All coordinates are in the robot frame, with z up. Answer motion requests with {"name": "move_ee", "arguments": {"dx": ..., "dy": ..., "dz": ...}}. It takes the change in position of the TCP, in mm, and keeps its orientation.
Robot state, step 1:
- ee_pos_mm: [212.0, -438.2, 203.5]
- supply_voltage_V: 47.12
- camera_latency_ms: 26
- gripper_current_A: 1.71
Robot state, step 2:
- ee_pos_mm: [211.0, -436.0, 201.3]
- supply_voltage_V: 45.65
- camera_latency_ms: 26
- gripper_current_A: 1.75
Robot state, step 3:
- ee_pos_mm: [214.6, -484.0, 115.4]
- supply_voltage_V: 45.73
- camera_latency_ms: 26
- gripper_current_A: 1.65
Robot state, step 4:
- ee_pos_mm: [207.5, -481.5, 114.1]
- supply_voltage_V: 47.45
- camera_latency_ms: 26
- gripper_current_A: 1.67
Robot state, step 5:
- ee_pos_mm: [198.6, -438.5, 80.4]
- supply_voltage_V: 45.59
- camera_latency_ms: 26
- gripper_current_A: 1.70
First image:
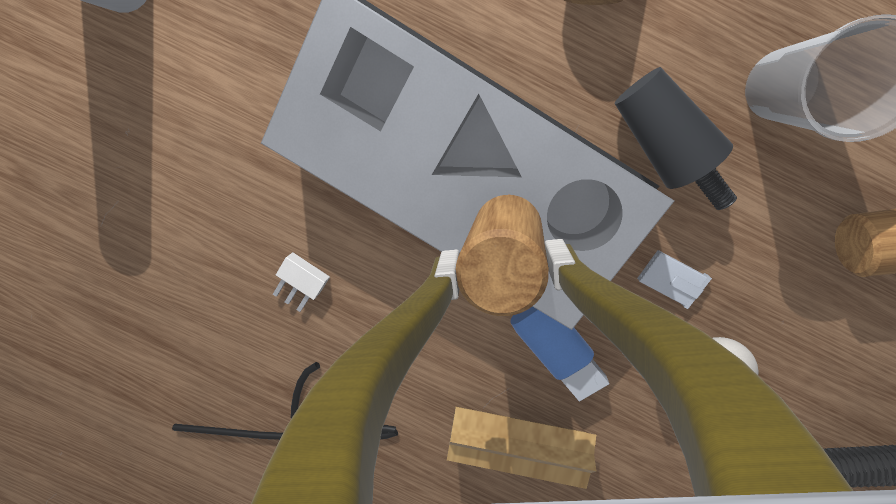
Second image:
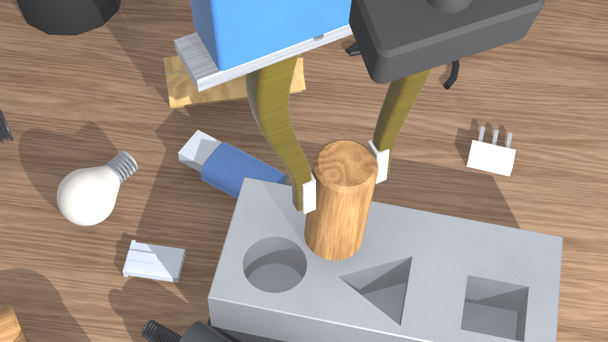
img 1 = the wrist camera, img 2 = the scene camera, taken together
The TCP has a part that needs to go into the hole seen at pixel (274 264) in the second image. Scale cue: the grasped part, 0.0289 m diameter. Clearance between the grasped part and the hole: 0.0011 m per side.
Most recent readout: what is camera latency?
26 ms
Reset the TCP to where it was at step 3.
{"name": "move_ee", "arguments": {"dx": 16.0, "dy": -45.5, "dz": 35.0}}
